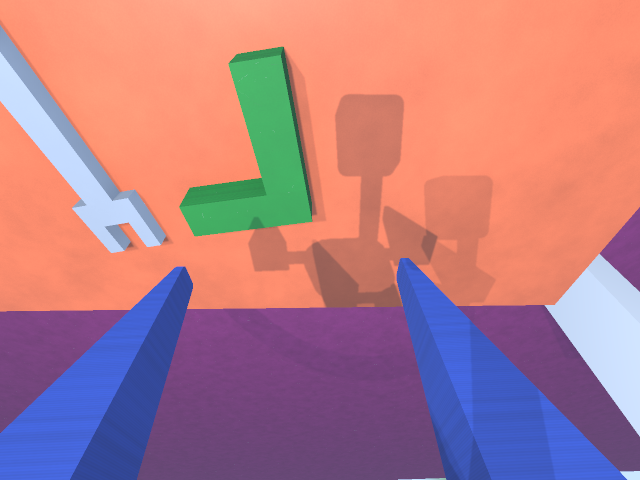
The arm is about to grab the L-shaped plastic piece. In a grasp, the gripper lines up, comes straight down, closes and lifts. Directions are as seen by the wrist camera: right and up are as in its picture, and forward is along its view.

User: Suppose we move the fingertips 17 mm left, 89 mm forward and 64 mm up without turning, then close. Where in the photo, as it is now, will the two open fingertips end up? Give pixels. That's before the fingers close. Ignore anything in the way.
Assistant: [219, 171] and [342, 167]

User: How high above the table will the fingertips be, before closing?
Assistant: 12 mm

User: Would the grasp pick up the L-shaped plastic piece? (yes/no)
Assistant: yes

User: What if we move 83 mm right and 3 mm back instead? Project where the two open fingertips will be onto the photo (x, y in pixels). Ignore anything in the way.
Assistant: [385, 276] and [596, 267]

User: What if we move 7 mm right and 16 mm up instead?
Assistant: [204, 237] and [413, 230]

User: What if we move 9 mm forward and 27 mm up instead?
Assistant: [198, 213] and [392, 206]

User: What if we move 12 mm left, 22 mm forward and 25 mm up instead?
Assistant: [183, 220] and [362, 214]

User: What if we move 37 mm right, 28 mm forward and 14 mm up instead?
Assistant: [284, 241] and [456, 234]

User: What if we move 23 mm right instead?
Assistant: [243, 275] and [452, 267]

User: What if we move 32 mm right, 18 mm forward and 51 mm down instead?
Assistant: [271, 377] and [455, 369]

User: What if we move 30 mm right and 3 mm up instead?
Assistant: [259, 267] and [467, 259]
